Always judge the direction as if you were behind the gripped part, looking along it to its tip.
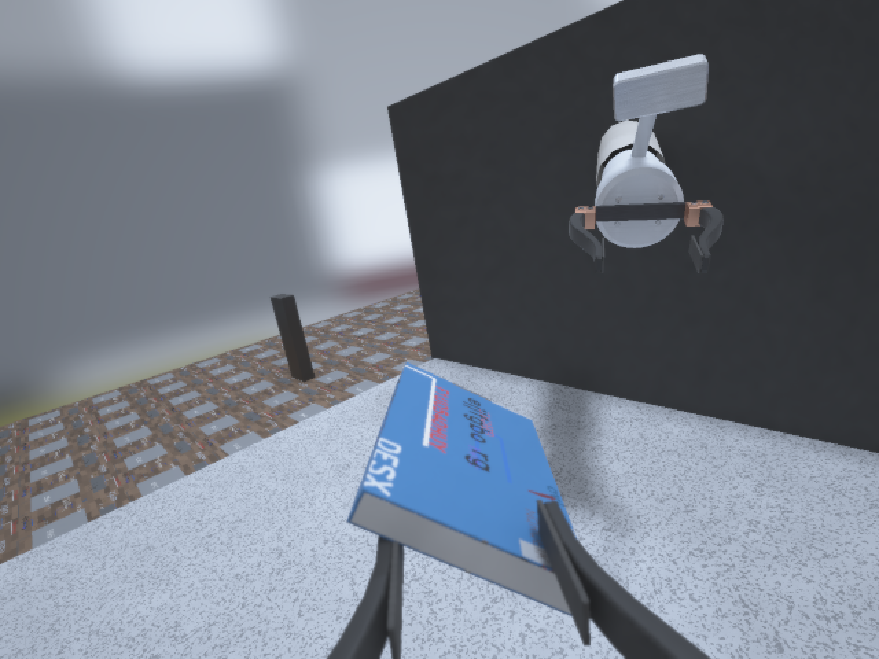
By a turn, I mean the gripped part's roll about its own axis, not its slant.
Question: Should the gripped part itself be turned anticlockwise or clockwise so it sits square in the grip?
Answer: Anticlockwise
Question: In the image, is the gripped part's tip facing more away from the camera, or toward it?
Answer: Away
